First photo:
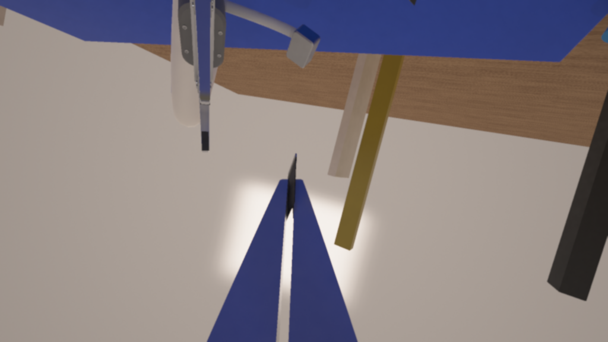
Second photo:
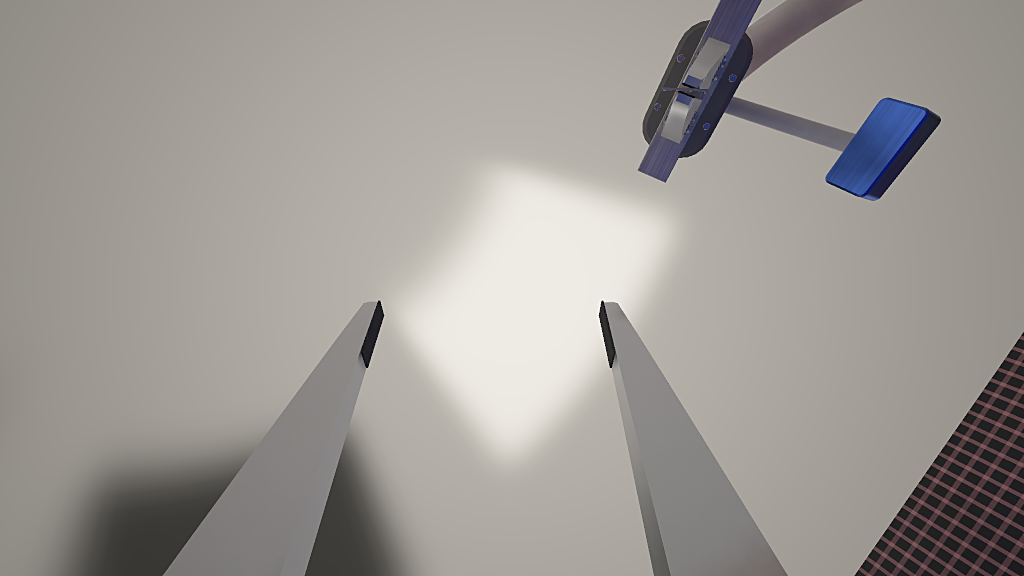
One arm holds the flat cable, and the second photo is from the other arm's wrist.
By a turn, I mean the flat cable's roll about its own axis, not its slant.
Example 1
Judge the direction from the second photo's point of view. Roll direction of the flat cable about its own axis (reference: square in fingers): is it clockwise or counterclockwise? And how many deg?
Counterclockwise, 18°
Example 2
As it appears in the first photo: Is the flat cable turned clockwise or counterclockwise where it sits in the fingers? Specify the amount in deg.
Clockwise, 18°
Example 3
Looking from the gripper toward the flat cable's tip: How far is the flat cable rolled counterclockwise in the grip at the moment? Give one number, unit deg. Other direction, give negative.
-18
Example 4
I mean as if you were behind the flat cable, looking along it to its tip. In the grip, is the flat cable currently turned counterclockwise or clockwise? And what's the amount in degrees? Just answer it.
Clockwise, 18°
